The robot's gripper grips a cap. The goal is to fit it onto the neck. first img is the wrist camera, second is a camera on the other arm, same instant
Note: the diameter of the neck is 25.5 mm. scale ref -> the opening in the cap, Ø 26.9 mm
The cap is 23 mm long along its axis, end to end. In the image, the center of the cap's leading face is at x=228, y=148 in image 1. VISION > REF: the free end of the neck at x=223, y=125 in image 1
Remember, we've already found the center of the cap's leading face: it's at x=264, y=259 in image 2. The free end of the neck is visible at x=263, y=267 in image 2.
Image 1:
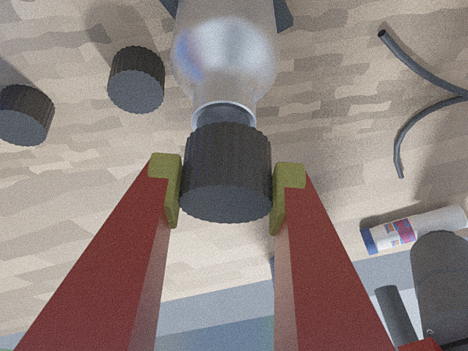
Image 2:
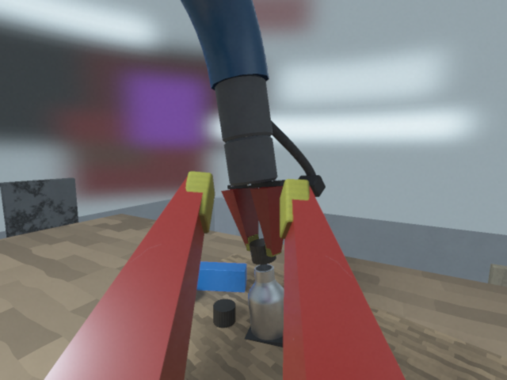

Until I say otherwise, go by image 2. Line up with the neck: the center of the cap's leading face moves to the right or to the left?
left

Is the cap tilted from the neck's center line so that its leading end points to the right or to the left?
right

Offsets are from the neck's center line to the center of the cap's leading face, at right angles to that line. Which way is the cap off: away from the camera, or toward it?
toward

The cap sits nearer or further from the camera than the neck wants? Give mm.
Nearer, 1.3 mm.
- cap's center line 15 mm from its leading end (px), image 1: x=226, y=184
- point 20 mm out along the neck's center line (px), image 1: x=222, y=168
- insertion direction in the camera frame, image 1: [0.00, -0.84, 0.55]
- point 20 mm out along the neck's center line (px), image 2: x=262, y=252
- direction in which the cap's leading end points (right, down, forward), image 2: [0.17, 0.98, 0.12]
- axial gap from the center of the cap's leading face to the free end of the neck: 11.3 mm
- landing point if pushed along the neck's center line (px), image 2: x=265, y=268
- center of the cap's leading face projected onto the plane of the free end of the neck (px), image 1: x=228, y=125
